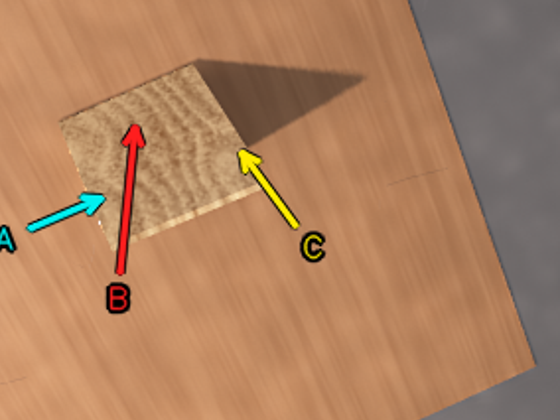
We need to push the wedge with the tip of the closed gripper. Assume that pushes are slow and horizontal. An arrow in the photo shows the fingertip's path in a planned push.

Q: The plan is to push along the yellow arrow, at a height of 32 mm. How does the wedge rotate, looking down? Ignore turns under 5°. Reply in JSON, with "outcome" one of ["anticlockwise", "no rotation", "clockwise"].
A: {"outcome": "anticlockwise"}
